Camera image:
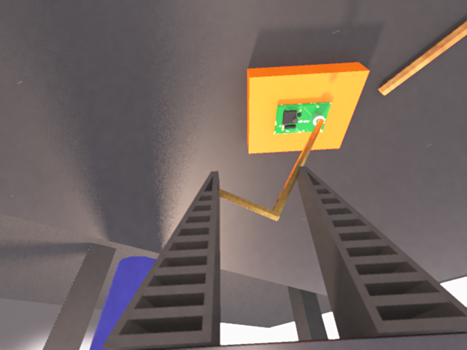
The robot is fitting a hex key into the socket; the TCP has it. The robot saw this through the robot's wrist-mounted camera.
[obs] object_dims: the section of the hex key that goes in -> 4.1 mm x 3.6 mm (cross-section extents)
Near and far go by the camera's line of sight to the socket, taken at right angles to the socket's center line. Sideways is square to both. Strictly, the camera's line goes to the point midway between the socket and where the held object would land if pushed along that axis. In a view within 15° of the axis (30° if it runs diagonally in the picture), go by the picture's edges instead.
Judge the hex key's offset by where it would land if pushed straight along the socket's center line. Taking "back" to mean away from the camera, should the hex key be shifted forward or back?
back

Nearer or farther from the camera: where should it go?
farther

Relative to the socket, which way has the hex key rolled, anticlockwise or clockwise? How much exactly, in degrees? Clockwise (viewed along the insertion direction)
Hard to tell from this view: probably between 13° clockwise and 38° anticlockwise. I'd look again from closer, or from another side.

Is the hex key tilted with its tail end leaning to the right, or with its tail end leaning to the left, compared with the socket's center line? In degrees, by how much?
left, 26°
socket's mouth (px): (318, 120)
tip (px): (321, 120)
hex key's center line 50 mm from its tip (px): (297, 167)
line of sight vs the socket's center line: 38°
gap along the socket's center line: 5.7 mm
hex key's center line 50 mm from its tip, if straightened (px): (353, 172)
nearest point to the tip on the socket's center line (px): (321, 125)
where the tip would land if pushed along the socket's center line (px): (318, 116)
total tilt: 31°
